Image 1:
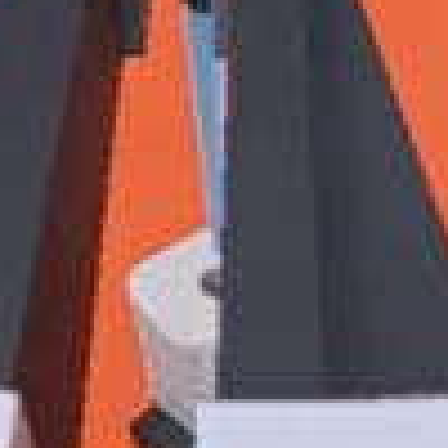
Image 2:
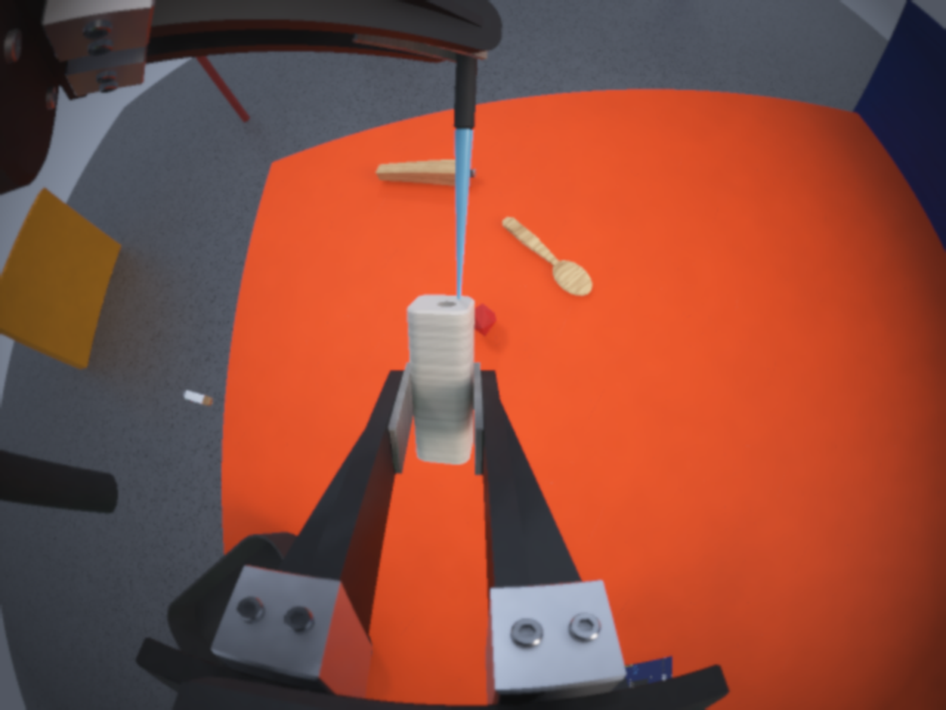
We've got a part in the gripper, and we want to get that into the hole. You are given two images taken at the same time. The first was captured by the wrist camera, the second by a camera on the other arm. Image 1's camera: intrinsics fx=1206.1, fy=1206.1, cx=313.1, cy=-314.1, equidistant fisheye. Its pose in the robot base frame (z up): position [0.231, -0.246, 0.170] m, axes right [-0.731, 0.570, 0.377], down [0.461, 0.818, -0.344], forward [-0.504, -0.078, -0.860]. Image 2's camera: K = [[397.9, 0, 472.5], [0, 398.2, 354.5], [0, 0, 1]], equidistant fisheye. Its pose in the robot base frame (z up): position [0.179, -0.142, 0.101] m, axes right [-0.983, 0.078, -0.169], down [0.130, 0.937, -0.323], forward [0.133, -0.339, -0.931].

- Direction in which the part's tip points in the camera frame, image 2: [-0.04, 0.90, 0.44]
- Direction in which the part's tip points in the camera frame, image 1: [-0.02, 0.90, 0.43]
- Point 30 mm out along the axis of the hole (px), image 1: (200, 145)
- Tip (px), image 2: (458, 298)
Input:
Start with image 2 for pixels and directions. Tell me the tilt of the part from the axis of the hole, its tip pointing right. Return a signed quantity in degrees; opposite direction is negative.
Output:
-1.4
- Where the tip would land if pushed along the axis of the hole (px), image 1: (217, 254)
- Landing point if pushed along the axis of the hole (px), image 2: (458, 300)
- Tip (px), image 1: (216, 252)
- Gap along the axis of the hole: 0.0004 m
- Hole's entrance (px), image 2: (446, 304)
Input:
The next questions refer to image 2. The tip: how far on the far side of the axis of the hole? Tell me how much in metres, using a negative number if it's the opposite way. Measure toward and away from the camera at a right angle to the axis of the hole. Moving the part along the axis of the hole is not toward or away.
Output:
0.0039
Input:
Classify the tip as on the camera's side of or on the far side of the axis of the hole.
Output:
Far side
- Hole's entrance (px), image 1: (218, 282)
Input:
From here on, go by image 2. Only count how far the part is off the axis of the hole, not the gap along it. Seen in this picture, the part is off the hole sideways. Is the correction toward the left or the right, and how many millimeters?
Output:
Toward the left, 3.7 mm
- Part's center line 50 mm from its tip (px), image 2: (464, 130)
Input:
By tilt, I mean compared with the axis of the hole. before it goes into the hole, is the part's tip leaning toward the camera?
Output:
no
